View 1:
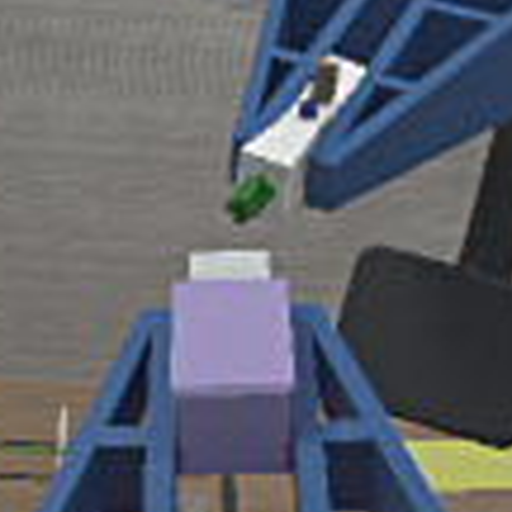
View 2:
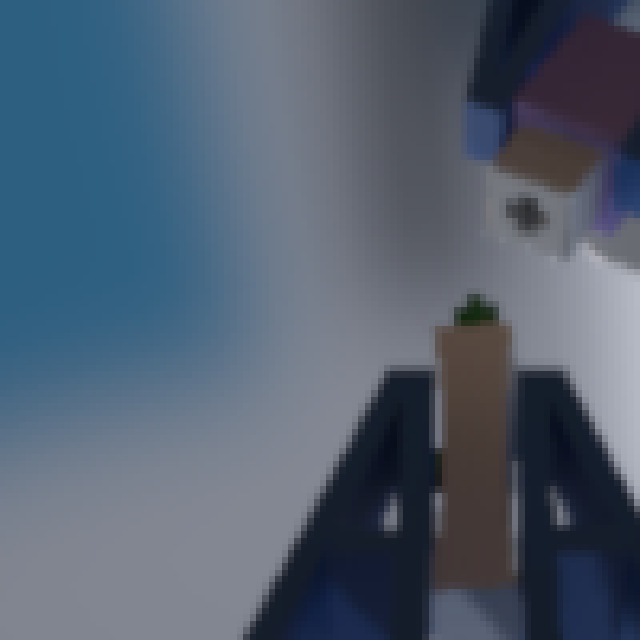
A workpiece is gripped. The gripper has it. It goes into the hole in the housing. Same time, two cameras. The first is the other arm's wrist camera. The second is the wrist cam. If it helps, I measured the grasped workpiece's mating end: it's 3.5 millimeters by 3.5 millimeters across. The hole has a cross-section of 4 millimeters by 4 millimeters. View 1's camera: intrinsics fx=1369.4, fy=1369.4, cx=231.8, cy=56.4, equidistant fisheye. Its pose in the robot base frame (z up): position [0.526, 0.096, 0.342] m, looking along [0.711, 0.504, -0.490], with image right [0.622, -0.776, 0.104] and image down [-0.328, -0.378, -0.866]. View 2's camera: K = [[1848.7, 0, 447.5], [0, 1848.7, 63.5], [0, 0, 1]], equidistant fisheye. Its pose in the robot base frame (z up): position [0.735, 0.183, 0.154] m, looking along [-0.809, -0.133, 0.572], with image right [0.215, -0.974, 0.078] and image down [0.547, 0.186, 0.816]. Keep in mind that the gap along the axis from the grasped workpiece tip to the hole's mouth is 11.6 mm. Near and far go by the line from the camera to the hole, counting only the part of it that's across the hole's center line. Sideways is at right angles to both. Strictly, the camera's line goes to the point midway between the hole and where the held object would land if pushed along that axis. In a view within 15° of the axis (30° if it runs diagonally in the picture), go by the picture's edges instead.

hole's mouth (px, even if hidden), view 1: (230, 281)
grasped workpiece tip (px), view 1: (238, 211)
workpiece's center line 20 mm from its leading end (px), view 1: (309, 128)
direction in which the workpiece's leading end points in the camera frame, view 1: [-0.43, 0.42, -0.80]
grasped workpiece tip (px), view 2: (477, 310)
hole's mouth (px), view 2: (527, 215)
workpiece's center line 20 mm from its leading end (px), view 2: (478, 500)
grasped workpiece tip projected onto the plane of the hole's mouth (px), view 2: (538, 230)
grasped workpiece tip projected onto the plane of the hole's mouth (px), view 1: (241, 272)

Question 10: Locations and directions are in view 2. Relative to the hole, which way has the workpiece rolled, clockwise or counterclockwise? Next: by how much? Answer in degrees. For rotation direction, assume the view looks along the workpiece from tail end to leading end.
Hard to tell from this view: somewhere between 19° clockwise and 20° counterclockwise. I'd look again from closer, or from another side.

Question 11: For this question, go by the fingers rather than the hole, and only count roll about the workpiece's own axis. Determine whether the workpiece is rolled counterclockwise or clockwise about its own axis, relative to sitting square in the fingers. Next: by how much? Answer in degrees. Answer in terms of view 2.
Hard to tell from this view: probably between 23° clockwise and 16° counterclockwise. I'd look again from closer, or from another side.

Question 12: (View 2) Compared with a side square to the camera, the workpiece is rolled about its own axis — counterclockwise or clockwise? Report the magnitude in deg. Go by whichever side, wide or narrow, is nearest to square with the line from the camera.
Can't tell exactly from this view: somewhere between 21° clockwise and 29° counterclockwise. I'd look again from closer, or from another side.

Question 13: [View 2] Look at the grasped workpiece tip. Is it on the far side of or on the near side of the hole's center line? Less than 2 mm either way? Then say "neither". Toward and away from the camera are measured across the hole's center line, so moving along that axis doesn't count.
neither

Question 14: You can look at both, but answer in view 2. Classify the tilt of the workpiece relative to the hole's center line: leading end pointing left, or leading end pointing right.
left

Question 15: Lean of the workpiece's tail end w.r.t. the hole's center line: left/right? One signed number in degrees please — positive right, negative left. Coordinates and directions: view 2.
25

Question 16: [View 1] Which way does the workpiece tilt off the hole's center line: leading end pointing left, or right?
left
